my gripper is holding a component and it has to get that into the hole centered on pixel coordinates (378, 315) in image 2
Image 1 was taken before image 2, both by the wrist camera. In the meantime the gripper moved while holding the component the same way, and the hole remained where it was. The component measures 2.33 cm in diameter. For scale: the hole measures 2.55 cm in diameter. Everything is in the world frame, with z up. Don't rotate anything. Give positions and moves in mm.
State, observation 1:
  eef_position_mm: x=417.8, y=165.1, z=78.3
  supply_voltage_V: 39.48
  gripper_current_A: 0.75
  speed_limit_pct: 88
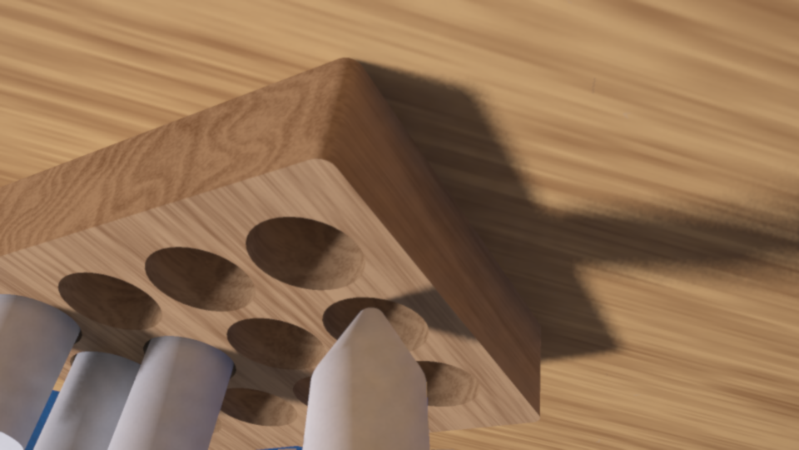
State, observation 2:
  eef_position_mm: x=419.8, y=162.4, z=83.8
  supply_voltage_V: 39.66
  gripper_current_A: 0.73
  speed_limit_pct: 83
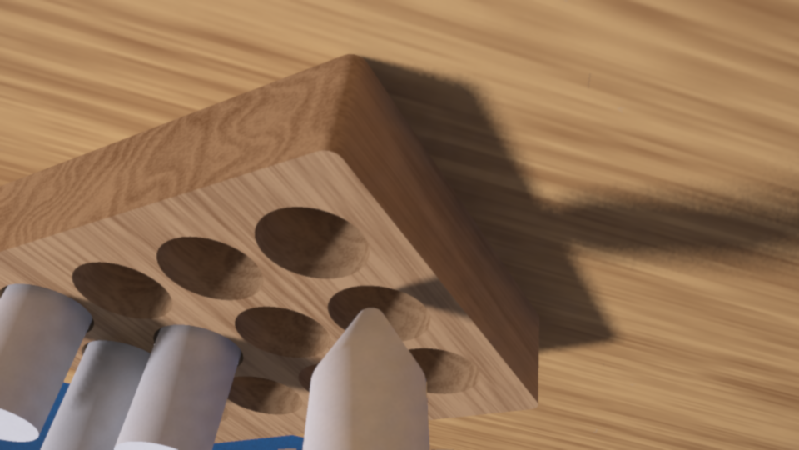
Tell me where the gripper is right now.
x=419.8, y=162.4, z=83.8
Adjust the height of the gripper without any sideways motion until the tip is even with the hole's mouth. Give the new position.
x=419.8, y=162.4, z=75.6
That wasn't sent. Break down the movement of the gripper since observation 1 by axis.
x=2.0, y=-2.7, z=5.5
